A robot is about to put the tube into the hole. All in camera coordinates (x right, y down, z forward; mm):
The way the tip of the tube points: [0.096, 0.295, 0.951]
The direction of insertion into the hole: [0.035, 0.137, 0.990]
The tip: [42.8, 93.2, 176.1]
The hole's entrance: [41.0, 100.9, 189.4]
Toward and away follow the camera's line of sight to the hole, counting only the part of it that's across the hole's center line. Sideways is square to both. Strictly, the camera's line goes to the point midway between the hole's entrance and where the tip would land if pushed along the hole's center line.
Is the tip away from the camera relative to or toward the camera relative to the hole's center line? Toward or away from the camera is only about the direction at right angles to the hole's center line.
toward

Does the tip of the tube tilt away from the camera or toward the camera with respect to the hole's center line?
away

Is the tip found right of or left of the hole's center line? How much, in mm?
4.6 mm right
